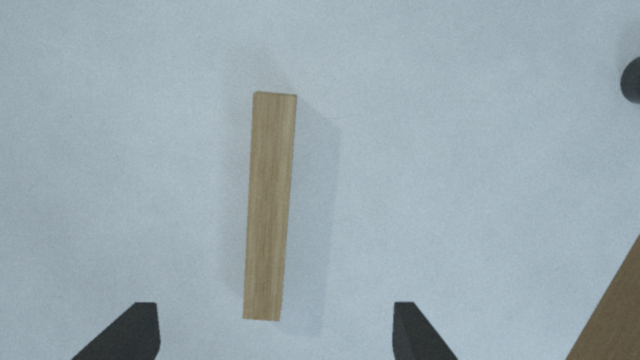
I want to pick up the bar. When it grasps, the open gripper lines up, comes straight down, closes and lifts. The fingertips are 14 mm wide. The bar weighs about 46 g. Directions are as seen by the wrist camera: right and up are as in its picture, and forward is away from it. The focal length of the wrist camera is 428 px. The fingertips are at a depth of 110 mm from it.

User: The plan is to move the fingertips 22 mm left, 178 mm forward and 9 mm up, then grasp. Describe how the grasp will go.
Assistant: It's held firmly, and lifts cleanly.

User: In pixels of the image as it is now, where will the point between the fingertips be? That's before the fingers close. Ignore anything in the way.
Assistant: (270, 221)
